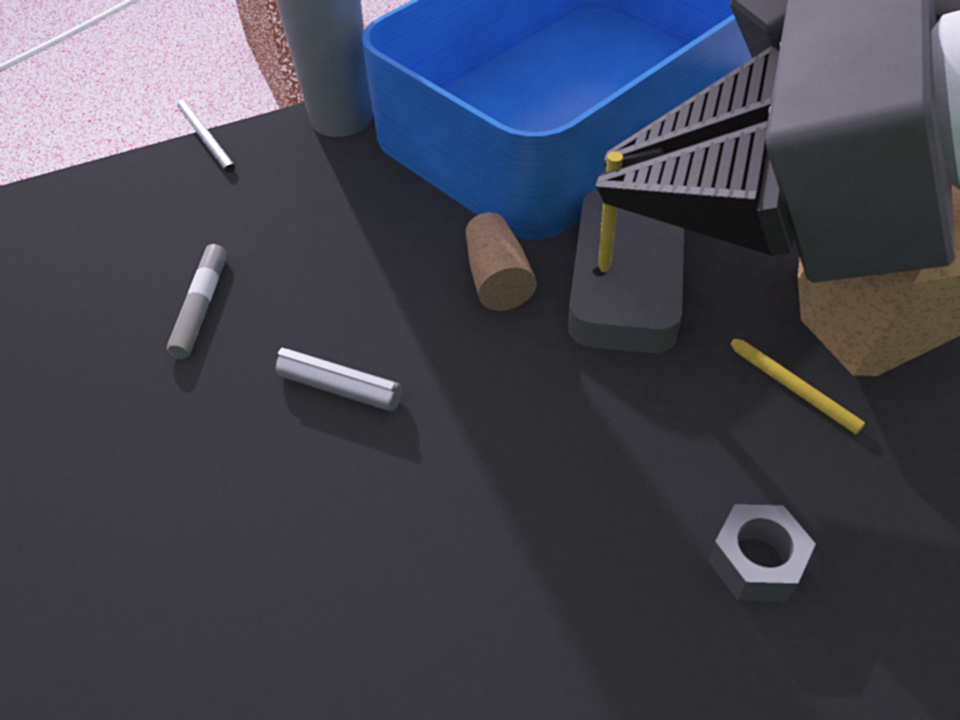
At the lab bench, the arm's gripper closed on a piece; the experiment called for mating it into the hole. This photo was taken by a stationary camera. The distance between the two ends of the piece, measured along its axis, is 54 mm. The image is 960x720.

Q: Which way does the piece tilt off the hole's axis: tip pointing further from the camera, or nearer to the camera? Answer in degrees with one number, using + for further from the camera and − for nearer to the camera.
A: 0.0

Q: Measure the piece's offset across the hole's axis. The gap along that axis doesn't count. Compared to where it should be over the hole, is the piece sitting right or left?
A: right

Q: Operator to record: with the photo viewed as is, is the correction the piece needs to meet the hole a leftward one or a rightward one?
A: Leftward

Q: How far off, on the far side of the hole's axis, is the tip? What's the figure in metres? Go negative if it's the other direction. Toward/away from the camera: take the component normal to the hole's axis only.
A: 0.0009

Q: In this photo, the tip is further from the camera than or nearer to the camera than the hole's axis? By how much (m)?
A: further, 0.0009 m

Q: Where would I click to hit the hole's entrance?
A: (599, 271)

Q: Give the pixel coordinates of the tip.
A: (604, 269)

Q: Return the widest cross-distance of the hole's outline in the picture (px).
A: 14 px

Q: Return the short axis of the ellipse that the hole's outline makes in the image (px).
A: 10 px

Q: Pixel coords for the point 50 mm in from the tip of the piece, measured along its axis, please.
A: (614, 166)

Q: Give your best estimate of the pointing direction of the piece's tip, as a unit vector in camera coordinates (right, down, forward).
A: [0.04, 0.63, 0.78]

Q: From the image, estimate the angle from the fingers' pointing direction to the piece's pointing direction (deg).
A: 64.8°

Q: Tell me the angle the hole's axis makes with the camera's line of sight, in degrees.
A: 44.8°

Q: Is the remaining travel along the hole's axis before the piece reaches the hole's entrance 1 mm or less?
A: yes

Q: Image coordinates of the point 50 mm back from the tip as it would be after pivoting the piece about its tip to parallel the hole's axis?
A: (614, 166)

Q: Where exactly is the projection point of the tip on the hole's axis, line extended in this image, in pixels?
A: (599, 271)

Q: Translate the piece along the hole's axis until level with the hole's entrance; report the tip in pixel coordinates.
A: (604, 270)
